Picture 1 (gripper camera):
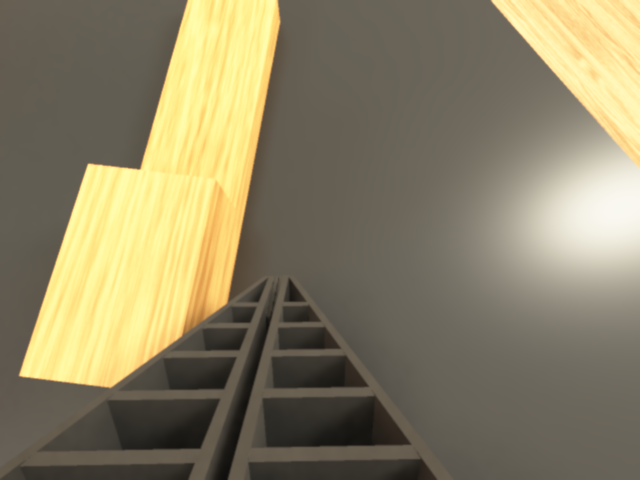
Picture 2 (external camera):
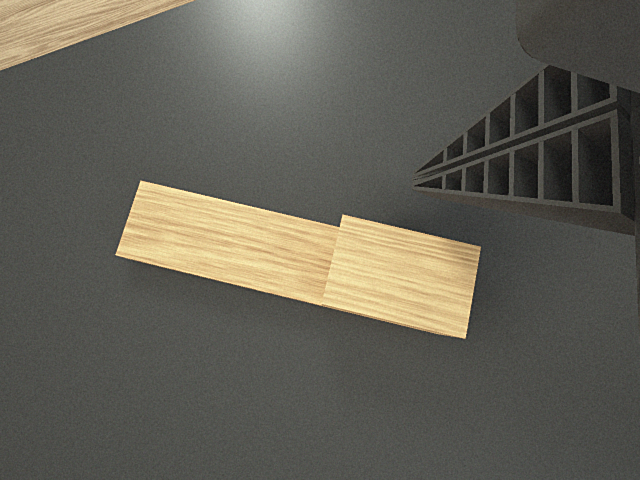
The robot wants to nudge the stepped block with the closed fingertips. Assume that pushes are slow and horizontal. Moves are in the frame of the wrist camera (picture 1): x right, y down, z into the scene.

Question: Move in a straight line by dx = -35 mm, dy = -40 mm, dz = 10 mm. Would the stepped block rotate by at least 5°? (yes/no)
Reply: no

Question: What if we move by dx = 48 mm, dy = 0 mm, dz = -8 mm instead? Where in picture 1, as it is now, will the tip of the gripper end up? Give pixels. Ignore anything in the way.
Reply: (456, 303)

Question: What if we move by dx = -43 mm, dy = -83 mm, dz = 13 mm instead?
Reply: (152, 38)
